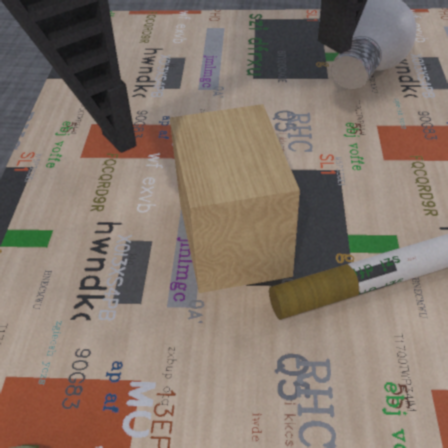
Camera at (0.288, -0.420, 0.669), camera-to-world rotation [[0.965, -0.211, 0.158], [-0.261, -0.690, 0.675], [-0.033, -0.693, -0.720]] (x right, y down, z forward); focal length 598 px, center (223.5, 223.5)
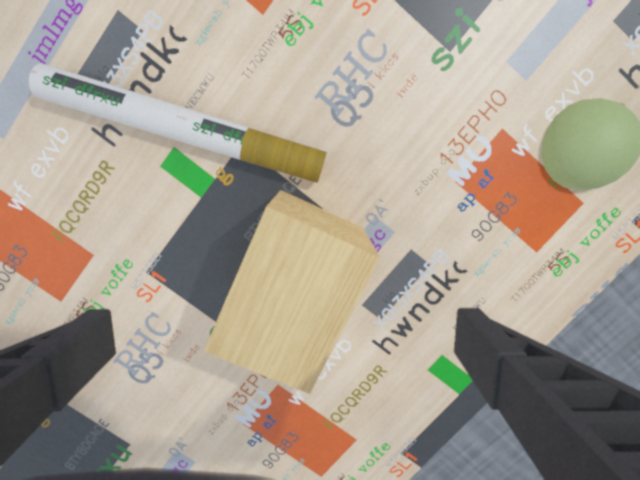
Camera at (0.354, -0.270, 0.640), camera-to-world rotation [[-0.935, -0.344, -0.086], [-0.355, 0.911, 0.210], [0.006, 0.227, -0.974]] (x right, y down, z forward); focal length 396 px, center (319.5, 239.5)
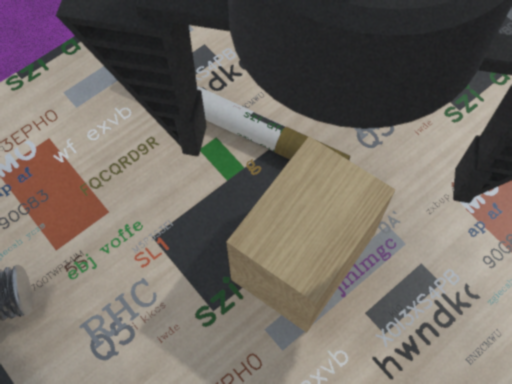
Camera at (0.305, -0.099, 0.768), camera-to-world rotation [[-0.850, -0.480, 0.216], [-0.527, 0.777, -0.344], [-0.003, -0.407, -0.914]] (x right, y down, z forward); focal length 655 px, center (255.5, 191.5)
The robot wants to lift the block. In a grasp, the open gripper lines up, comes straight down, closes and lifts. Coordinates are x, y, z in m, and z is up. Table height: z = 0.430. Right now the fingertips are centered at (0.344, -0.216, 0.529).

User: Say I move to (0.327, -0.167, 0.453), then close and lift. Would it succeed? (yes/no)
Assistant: no

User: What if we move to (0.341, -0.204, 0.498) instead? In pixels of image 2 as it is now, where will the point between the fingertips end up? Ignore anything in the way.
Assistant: (287, 324)

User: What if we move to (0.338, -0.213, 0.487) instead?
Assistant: (305, 295)

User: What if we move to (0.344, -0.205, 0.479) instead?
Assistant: (285, 301)

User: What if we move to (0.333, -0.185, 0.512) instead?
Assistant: (290, 392)
